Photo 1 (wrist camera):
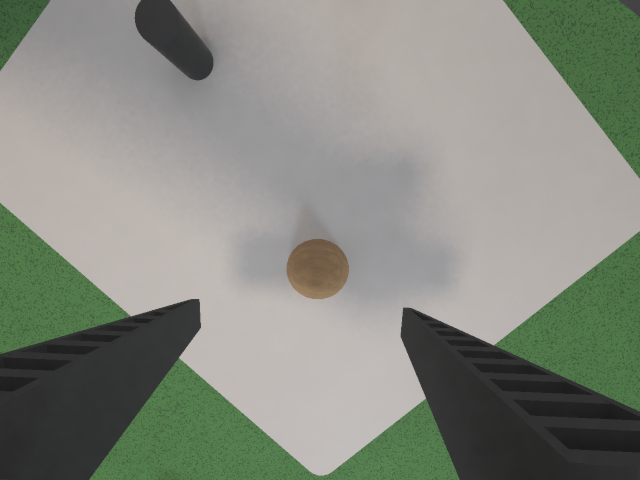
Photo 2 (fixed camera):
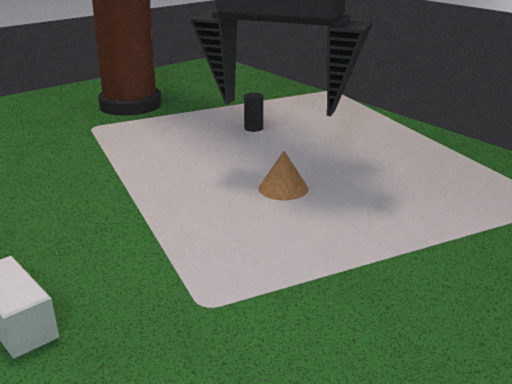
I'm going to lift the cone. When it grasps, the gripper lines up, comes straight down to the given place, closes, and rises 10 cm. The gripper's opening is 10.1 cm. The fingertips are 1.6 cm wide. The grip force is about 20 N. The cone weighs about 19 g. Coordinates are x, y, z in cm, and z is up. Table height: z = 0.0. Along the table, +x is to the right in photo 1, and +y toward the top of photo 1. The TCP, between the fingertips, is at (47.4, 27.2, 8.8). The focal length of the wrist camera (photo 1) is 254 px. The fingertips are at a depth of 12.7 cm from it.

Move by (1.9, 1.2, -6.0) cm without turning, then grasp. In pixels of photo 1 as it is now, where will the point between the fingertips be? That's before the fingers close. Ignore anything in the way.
(333, 263)

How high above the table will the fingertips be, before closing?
2.7 cm

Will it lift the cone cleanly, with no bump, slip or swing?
No.

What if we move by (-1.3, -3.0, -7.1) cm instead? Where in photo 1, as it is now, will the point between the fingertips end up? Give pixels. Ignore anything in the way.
(292, 310)

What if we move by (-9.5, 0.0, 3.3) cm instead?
(41, 357)

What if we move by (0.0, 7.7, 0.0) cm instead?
(298, 157)

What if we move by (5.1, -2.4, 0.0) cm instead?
(400, 361)

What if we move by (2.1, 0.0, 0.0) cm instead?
(341, 318)

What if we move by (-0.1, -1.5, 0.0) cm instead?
(299, 345)

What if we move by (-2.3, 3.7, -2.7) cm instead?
(264, 235)
